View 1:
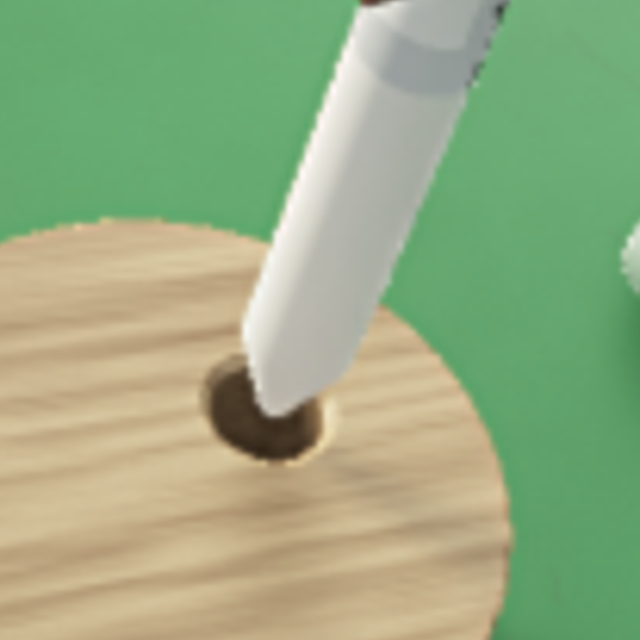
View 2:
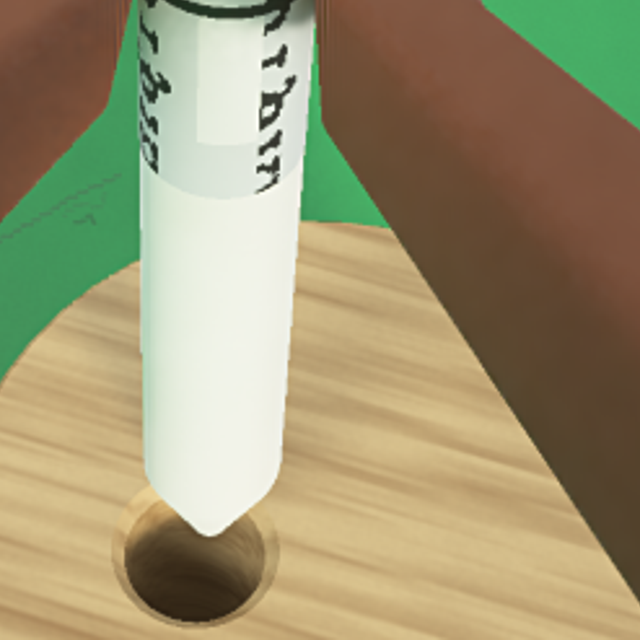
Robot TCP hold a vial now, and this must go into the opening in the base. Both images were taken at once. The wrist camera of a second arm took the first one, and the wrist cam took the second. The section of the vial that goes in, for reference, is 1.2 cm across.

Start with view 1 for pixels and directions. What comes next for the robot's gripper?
Tilt the vial's back end 2° toward the viewer, pivoting on its tip. Shift the vial 2 mm away from the viewer. Then push it straight in.
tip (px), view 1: (273, 405)
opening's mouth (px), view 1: (269, 406)
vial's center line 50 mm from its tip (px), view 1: (407, 69)
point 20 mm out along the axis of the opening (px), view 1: (313, 291)
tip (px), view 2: (209, 520)
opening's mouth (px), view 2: (195, 548)
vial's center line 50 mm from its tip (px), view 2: (221, 156)
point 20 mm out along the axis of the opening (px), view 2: (207, 420)
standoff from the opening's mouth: 2 mm
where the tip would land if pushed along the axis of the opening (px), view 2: (208, 535)
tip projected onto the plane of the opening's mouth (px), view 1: (268, 419)

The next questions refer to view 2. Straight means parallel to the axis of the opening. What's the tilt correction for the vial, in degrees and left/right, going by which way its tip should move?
2° left

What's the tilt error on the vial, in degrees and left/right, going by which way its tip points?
2° right
